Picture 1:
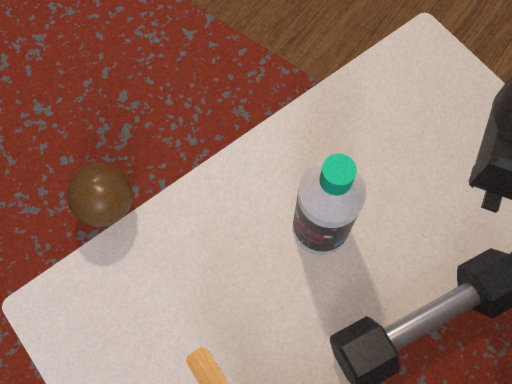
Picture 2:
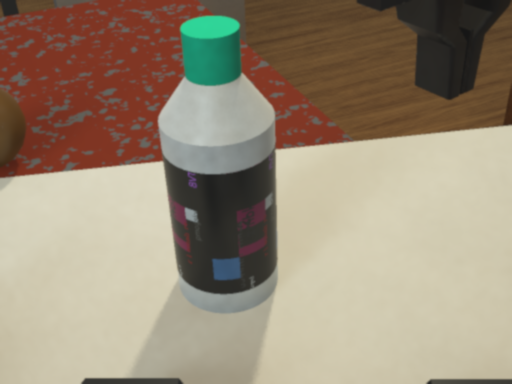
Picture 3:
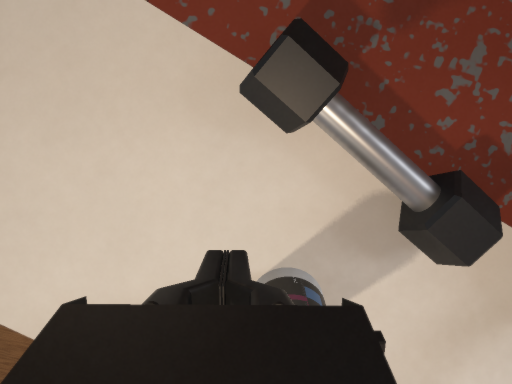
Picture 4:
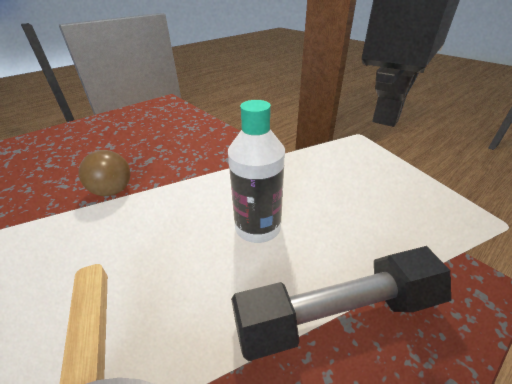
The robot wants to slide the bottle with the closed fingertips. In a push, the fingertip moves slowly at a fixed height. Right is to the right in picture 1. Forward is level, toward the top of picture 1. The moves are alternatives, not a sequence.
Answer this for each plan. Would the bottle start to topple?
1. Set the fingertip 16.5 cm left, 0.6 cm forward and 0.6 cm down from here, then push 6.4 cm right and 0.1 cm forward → Yes.
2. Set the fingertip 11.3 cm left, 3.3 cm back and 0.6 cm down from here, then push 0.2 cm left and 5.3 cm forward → Yes.
